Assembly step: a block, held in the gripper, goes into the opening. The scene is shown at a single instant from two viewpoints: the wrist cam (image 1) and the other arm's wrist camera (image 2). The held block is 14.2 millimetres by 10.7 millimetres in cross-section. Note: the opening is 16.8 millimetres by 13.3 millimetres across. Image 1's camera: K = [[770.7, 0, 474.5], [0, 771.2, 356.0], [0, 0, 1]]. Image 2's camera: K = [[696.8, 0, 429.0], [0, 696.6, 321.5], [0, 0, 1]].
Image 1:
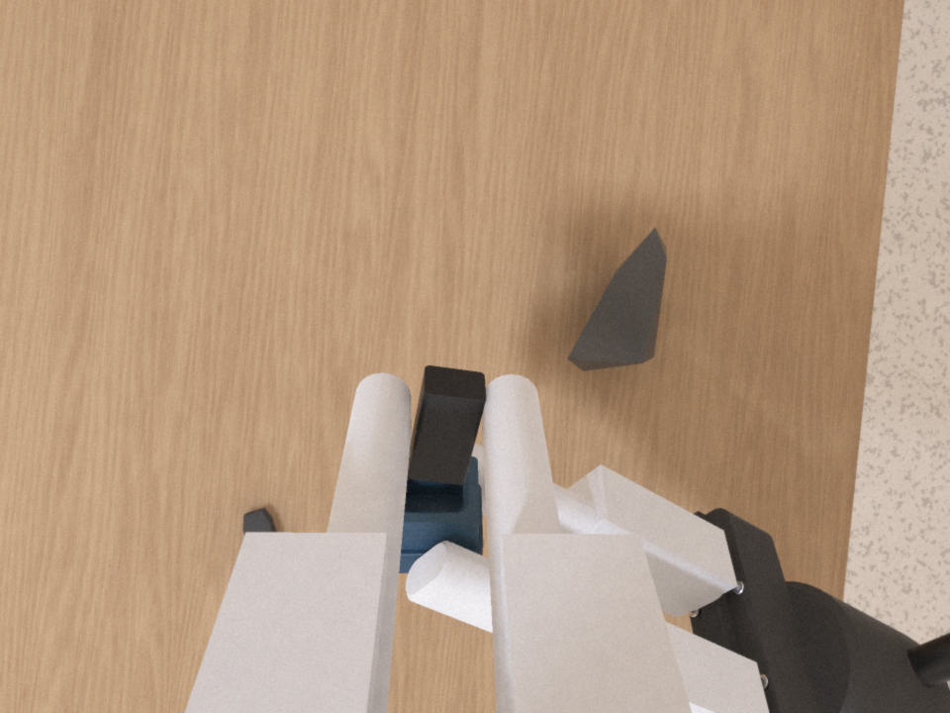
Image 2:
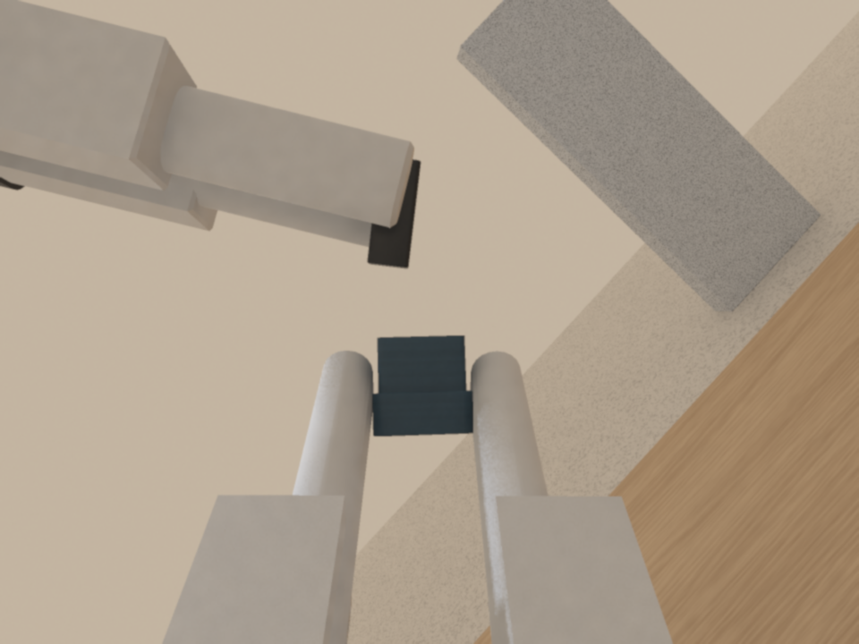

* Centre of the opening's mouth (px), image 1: (432, 488)
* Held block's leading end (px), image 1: (436, 466)
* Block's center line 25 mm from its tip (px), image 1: (453, 390)
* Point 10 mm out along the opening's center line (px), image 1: (432, 465)
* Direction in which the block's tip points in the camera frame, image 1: [-0.19, 0.79, 0.59]
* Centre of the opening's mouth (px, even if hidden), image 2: (419, 340)
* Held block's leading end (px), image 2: (388, 265)
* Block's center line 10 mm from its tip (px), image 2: (392, 228)
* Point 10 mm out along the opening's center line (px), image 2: (418, 303)
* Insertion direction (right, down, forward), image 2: [0.03, 0.99, -0.11]
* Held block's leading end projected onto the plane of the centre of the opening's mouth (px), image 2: (390, 340)
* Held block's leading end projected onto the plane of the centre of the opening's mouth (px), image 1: (436, 511)

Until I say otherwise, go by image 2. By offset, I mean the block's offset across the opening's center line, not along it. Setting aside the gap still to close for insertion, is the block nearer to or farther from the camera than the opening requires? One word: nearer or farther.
nearer

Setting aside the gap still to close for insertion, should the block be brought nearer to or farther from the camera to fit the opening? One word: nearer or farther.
farther

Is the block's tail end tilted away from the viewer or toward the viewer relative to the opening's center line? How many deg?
Toward, 9°

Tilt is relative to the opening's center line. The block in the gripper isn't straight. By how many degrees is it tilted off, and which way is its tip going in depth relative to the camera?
9°, tip away from the camera

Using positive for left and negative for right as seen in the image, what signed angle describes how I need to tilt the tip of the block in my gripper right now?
-8°

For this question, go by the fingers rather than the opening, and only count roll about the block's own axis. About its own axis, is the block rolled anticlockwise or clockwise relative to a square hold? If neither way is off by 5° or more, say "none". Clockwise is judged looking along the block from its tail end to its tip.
none

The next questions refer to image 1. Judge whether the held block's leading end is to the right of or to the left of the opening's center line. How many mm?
Right, 1.0 mm

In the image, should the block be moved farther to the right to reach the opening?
No
